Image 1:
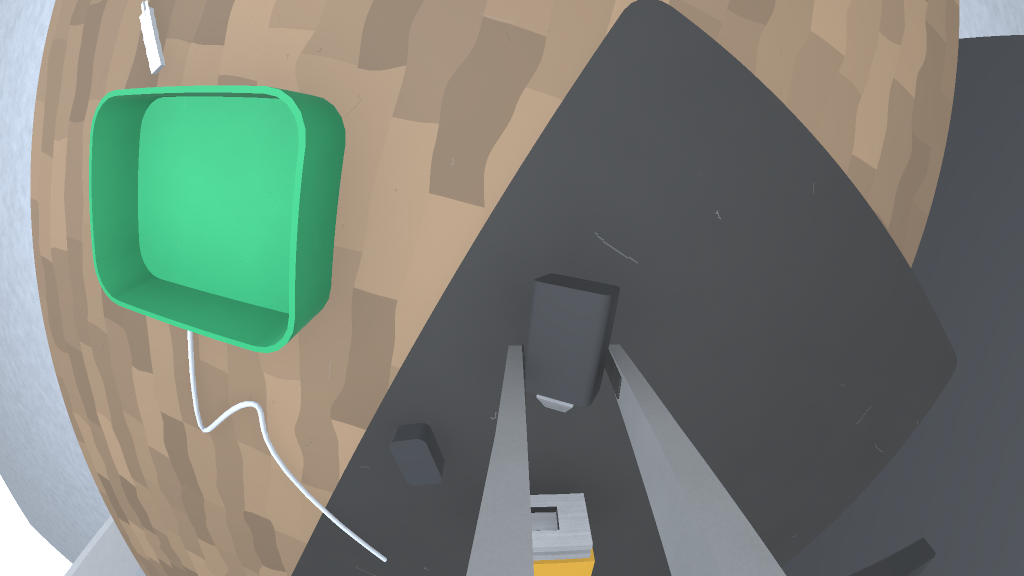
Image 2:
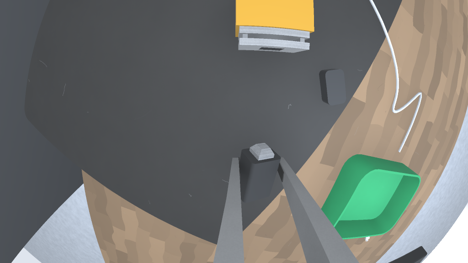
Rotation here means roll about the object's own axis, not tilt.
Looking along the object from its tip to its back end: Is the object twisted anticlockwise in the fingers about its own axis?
Yes
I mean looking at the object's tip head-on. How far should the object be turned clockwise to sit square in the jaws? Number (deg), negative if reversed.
+24
